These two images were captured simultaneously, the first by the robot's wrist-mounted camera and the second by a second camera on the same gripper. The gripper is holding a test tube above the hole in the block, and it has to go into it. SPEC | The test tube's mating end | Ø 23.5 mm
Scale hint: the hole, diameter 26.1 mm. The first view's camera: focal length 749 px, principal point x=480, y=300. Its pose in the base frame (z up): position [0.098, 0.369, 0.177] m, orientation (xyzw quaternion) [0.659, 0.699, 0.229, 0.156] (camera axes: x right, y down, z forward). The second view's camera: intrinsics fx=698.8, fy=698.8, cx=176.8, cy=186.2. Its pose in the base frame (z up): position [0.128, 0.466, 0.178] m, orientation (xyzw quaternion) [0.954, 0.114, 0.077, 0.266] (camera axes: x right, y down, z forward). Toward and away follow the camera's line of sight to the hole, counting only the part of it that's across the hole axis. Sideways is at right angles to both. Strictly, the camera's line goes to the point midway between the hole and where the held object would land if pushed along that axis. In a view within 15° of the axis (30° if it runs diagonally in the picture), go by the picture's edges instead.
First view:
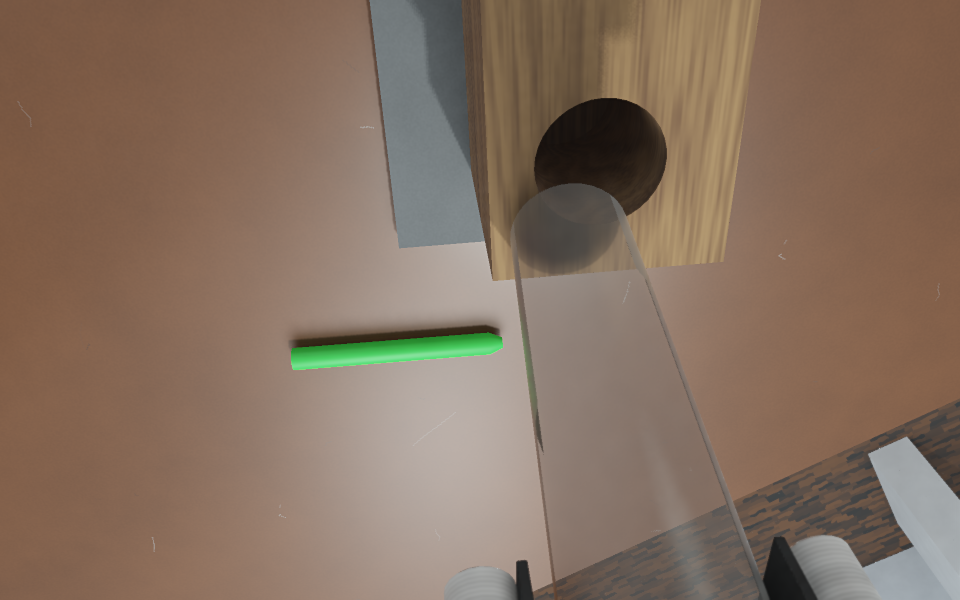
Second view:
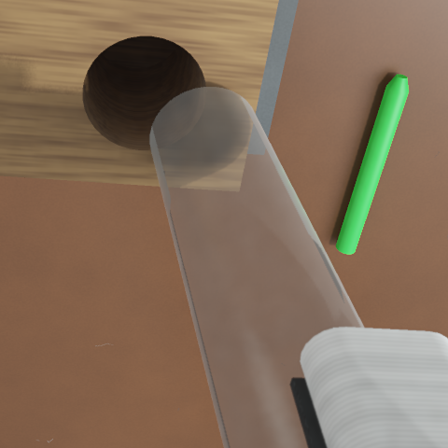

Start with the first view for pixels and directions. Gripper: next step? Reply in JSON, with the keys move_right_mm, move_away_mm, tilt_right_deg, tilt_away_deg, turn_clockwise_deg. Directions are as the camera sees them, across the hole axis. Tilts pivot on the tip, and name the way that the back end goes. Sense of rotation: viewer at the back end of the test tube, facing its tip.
{"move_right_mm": 11.5, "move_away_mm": -9.2, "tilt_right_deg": 5, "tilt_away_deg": -3, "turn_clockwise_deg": 0}
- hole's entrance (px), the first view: x=600, y=164
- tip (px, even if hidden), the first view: x=568, y=233
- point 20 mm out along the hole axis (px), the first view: x=626, y=207
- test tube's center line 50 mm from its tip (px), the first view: x=612, y=413
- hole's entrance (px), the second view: x=144, y=95
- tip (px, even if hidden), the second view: x=203, y=133
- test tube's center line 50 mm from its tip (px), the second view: x=264, y=297
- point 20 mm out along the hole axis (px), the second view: x=149, y=140
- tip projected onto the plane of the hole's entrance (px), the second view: x=202, y=128
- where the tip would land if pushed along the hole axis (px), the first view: x=566, y=228
